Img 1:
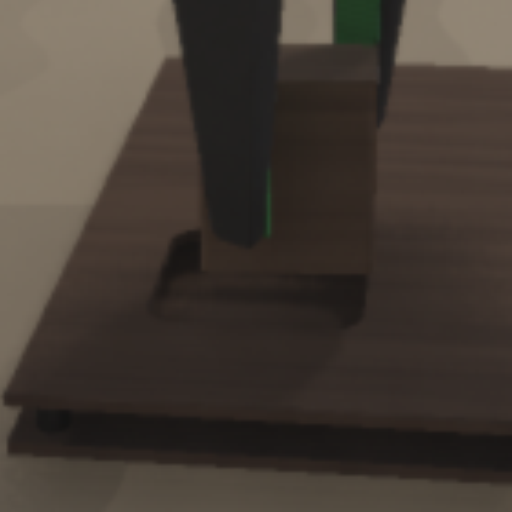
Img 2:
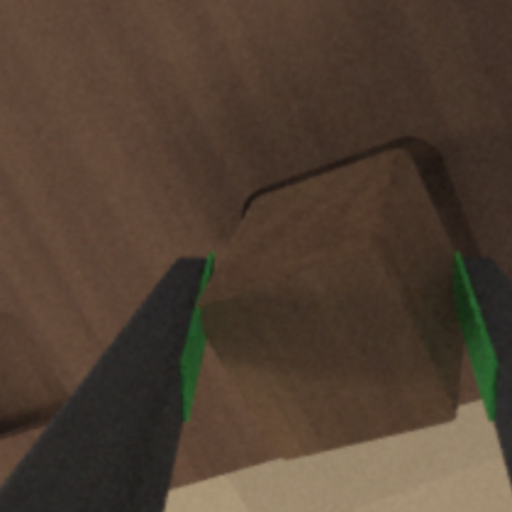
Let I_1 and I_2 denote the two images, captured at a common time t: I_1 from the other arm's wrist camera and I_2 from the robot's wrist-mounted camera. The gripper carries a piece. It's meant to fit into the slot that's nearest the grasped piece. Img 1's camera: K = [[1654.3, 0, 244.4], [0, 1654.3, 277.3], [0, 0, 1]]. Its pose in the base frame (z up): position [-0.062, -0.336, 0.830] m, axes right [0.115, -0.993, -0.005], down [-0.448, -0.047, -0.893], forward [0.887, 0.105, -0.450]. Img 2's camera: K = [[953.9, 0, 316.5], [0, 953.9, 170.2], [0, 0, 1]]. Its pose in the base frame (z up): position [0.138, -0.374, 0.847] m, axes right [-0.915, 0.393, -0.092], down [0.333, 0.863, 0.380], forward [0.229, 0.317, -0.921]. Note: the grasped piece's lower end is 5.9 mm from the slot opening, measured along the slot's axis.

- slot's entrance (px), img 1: (262, 276)
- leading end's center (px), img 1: (291, 246)
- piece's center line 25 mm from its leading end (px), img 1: (291, 88)
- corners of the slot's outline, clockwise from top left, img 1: (175, 227), (372, 236), (362, 331), (141, 320)
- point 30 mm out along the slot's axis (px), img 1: (262, 96)
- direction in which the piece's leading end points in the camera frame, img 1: [0.01, 0.94, 0.34]
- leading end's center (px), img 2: (360, 245)
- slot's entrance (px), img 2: (368, 254)
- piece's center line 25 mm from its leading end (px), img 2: (330, 344)
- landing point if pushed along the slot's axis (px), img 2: (362, 228)
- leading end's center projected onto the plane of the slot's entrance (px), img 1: (291, 280)
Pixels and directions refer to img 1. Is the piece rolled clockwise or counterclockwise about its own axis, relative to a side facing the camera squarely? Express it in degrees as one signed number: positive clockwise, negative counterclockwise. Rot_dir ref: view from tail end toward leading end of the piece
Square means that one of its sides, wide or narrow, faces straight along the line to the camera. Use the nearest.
3
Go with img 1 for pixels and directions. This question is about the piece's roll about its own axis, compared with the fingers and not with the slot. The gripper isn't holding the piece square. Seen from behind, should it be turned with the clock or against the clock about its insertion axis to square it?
It should be turned with the clock.
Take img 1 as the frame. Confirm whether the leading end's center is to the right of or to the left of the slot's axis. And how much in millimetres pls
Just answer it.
right, 4.4 mm
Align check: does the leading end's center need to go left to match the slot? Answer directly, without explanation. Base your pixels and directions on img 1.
yes
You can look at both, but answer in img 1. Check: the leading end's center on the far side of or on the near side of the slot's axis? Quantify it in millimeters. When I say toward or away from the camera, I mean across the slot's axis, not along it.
near side, 1.3 mm
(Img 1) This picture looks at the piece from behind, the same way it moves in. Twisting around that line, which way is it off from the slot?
Counterclockwise.
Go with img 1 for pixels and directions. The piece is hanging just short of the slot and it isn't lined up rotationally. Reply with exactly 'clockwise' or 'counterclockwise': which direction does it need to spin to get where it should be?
clockwise
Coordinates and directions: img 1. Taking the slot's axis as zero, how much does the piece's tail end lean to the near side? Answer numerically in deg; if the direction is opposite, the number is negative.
-7
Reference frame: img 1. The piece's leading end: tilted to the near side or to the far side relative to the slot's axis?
near side
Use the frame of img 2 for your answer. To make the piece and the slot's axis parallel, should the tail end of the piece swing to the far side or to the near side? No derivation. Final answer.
near side
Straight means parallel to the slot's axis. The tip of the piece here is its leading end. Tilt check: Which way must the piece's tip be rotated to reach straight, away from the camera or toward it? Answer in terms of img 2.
The tip must be rotated 4° away from the camera.
